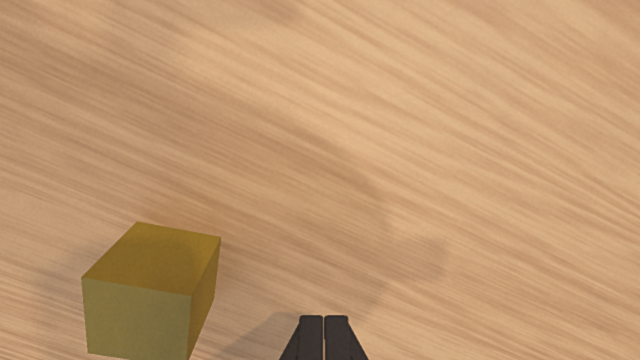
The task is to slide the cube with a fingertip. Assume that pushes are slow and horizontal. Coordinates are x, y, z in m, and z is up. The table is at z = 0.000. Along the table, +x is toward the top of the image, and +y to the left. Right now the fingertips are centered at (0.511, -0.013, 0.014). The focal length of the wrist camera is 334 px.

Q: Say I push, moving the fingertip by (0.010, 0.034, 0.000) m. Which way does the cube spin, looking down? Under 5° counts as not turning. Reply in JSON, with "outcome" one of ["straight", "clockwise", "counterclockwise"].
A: {"outcome": "counterclockwise"}
